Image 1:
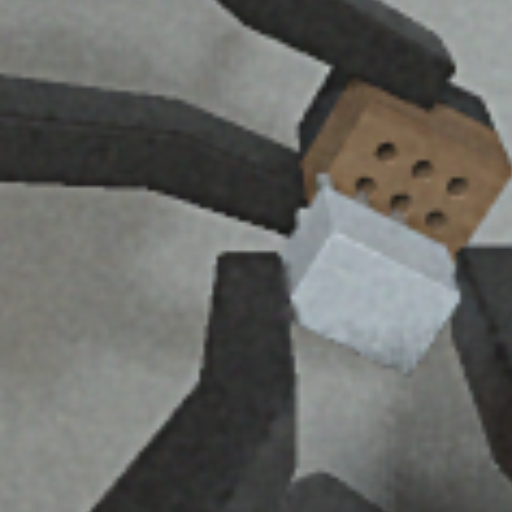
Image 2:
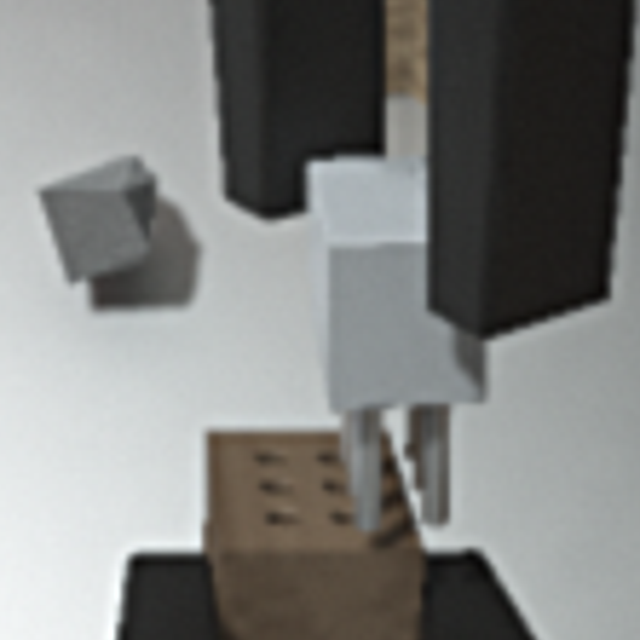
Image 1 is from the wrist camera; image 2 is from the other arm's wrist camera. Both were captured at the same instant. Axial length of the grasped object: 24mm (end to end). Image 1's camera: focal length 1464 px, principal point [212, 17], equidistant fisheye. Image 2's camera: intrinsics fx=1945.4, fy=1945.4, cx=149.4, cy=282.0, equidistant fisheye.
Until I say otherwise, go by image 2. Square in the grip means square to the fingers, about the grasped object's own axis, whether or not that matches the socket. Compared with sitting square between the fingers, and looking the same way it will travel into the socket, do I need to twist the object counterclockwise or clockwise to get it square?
counterclockwise

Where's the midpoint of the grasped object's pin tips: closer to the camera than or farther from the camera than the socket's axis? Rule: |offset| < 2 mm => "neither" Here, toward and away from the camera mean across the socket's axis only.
Closer

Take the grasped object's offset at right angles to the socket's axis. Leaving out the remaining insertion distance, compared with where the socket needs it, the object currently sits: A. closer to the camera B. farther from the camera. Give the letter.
A

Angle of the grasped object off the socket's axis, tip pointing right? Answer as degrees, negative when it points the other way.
+3.4

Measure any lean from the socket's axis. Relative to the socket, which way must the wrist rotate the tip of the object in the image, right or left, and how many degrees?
Left, 3.4 degrees

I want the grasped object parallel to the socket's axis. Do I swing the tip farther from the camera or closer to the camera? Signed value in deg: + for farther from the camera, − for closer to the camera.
-2.0
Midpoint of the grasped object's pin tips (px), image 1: [350, 216]
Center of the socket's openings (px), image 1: [411, 188]
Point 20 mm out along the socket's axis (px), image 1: [435, 268]
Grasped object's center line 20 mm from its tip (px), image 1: [368, 289]
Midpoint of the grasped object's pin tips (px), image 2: [393, 489]
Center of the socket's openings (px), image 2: [309, 485]
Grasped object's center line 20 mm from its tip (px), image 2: [394, 248]
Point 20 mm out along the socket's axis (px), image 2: [322, 250]
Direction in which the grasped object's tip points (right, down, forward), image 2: [0.05, 0.92, 0.40]
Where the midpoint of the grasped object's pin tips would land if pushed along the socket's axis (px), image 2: [391, 519]
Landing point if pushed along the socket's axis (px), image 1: [348, 206]

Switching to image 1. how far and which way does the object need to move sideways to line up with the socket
8 mm right
